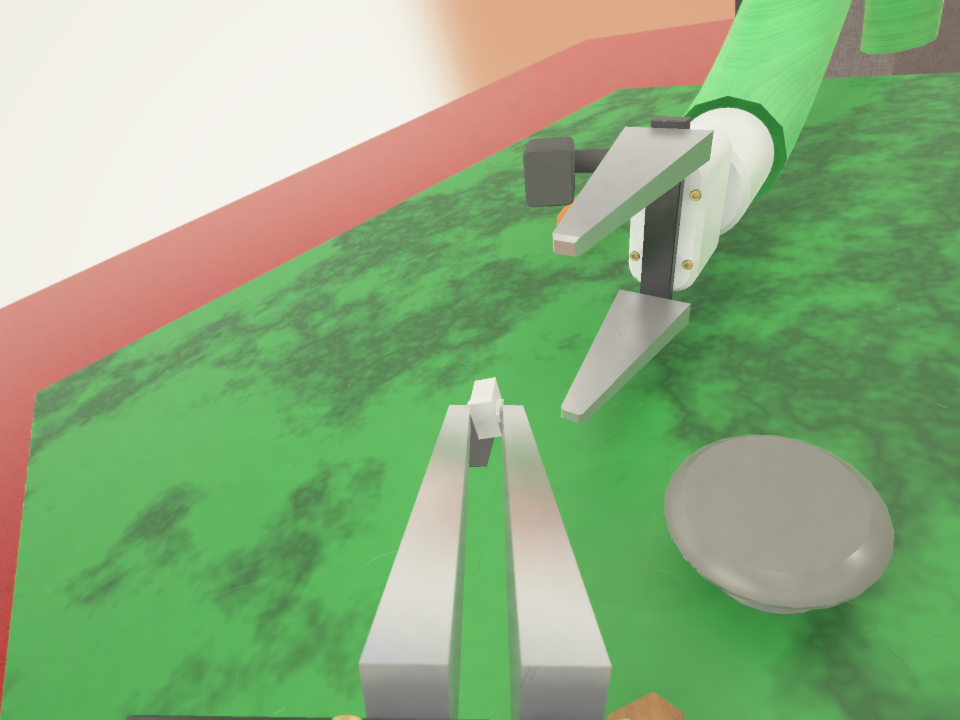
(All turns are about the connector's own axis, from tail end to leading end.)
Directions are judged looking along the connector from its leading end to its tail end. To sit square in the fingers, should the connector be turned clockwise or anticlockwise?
anticlockwise
